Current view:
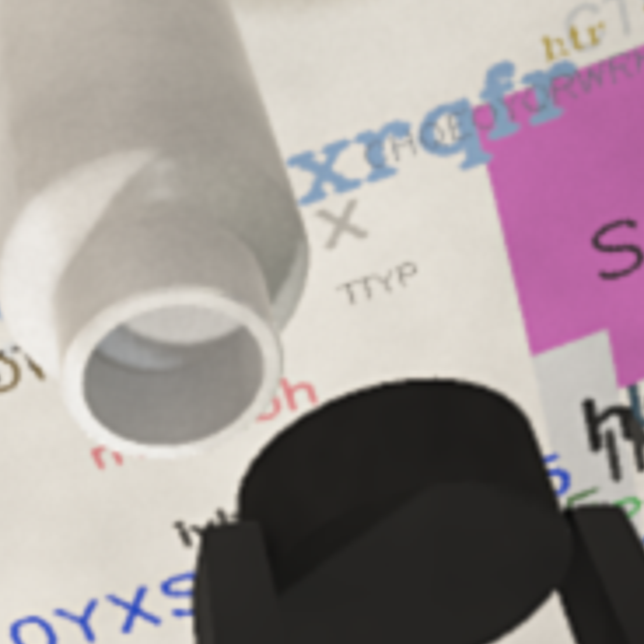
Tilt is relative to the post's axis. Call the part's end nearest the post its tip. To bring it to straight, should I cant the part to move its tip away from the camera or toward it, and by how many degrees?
Tip away from the camera, 7.5°
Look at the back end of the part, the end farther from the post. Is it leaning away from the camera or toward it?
Away
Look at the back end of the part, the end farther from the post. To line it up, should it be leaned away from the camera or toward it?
Toward it
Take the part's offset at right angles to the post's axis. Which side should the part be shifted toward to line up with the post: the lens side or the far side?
the far side
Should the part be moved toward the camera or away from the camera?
away from the camera
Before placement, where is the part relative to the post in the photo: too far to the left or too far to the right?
It's too far to the right.
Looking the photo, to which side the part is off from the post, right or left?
Right
